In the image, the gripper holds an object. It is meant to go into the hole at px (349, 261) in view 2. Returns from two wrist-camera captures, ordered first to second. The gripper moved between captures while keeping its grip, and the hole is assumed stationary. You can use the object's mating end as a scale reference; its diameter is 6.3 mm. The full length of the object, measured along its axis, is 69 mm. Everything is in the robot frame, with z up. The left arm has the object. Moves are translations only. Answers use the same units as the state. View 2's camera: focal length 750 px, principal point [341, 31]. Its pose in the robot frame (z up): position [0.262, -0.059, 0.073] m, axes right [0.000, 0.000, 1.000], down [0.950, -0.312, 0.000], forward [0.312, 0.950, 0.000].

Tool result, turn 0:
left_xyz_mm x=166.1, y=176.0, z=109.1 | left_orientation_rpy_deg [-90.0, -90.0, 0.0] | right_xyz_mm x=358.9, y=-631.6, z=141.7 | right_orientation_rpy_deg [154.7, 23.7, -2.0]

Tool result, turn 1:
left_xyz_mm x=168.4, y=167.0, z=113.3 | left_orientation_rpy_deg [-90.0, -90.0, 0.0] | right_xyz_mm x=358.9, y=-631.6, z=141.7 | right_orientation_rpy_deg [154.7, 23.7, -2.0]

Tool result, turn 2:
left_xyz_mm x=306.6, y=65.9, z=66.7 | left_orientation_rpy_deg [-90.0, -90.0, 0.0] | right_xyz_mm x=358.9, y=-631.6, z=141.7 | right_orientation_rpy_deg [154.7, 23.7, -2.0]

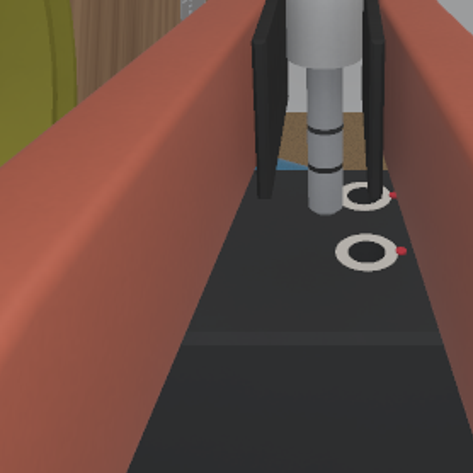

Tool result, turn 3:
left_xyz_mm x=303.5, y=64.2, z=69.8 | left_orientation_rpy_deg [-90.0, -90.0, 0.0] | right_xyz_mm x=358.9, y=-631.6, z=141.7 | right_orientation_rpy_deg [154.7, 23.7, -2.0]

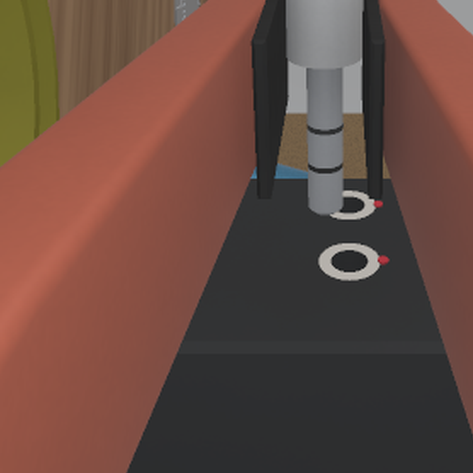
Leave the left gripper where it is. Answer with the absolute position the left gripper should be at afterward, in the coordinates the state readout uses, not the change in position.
x=303.5, y=64.2, z=69.8
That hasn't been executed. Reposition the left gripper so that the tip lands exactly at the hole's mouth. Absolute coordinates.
x=314.2, y=63.4, z=74.2
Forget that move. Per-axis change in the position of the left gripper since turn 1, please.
x=135.1, y=-102.8, z=-43.5
